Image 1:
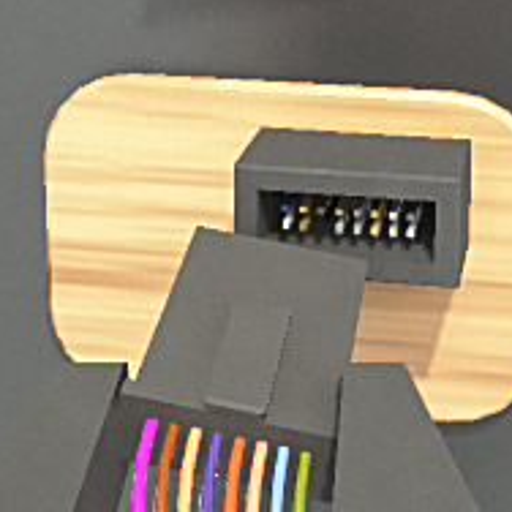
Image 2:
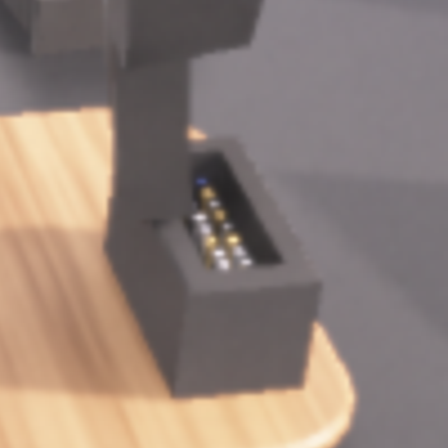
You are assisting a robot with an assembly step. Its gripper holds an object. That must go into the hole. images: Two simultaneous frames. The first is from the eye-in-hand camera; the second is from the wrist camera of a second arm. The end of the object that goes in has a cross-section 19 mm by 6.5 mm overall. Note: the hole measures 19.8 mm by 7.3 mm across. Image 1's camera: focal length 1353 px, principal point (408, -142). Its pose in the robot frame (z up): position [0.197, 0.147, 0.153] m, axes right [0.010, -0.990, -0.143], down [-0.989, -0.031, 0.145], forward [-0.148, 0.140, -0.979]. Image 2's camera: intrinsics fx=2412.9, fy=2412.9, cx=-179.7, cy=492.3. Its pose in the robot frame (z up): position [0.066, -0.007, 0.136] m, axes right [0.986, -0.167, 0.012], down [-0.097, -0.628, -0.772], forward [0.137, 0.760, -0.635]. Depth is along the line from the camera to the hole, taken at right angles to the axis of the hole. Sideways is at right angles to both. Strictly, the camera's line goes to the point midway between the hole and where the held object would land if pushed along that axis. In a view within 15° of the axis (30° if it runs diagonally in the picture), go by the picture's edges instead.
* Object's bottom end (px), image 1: (278, 267)
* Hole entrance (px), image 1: (345, 227)
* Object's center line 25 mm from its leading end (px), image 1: (234, 423)
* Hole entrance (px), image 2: (214, 208)
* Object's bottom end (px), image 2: (148, 158)
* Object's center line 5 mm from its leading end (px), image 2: (147, 115)
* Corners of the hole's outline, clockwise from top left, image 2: (148, 155), (221, 149), (285, 264), (207, 271)
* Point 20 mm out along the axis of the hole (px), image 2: (241, 14)
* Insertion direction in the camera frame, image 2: [-0.01, 0.77, 0.64]
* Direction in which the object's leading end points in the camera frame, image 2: [0.11, 0.70, 0.70]
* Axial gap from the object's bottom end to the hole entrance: 1.4 mm
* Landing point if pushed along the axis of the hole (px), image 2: (146, 171)
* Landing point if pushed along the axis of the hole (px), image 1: (281, 261)

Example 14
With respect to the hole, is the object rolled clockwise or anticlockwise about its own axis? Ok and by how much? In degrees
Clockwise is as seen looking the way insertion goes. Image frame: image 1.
Clockwise, 11°

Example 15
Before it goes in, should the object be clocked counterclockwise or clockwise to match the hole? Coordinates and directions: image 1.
counterclockwise

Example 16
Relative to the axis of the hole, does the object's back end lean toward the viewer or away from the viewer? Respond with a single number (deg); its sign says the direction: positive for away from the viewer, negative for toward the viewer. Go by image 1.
5

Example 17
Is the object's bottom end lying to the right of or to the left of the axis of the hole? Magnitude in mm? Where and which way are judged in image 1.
Left, 4.6 mm

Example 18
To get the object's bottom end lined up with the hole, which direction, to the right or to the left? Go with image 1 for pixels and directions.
Right

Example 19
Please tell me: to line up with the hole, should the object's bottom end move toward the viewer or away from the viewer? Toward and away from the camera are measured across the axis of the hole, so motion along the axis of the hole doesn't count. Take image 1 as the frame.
Toward

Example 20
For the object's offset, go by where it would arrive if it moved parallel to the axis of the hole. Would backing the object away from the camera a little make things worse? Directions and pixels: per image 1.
Yes

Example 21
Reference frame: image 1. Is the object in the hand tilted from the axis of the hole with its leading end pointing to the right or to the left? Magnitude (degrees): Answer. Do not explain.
Left, 7°

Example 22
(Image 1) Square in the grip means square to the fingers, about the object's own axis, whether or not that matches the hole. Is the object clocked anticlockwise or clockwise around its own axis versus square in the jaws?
Clockwise

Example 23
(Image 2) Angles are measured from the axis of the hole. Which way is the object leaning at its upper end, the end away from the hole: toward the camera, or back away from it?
Toward the camera

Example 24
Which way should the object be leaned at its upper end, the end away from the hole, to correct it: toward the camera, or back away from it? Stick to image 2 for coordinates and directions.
Back away from it
